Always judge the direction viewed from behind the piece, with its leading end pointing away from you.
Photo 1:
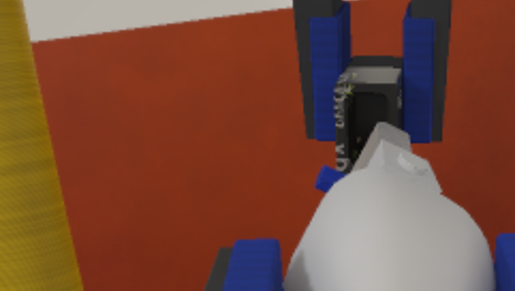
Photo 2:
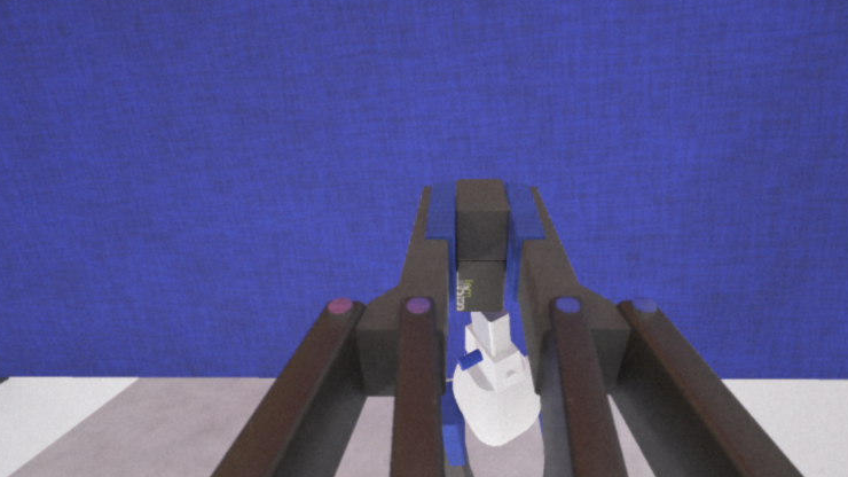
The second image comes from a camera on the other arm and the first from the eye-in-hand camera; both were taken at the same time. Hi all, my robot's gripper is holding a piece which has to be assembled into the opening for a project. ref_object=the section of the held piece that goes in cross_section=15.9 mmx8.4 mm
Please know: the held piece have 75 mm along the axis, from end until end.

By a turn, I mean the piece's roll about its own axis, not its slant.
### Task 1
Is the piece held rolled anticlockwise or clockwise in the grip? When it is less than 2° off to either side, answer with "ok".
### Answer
clockwise
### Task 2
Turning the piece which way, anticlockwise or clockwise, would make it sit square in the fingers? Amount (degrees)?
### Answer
anticlockwise, 27°
